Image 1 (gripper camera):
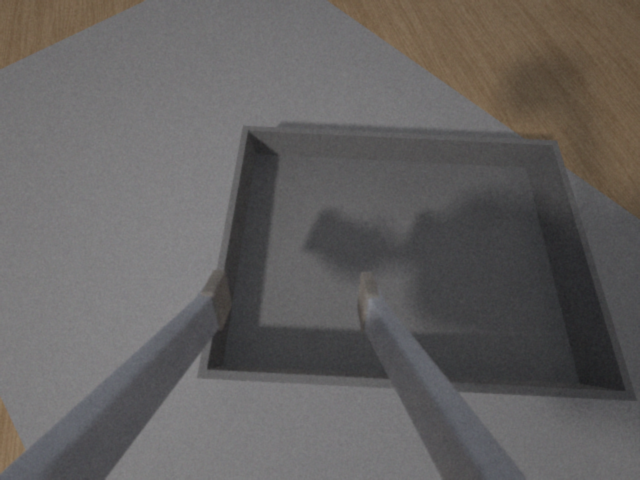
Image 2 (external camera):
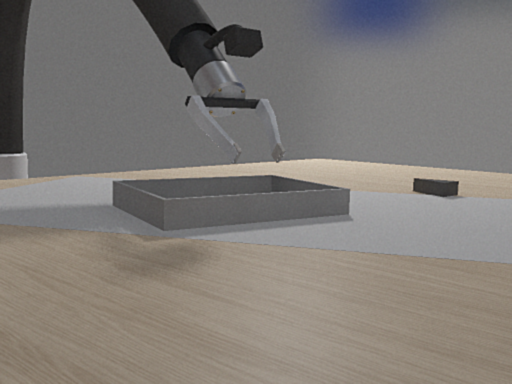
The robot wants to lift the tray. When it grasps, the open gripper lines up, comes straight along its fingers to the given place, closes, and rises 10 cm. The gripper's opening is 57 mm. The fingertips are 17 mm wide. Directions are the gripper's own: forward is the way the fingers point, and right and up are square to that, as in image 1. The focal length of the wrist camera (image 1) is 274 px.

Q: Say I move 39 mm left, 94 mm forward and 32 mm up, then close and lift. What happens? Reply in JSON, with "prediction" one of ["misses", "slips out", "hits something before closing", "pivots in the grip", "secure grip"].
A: {"prediction": "secure grip"}

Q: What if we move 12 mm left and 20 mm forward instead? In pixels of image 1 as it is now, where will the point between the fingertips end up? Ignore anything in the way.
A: [273, 262]

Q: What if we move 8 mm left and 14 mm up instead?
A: [273, 263]

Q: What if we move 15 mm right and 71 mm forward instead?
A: [325, 219]

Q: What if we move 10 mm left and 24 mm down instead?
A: [275, 327]

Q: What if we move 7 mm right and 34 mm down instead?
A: [309, 342]

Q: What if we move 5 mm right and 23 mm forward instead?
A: [308, 260]

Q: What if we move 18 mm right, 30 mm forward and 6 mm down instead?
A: [332, 263]
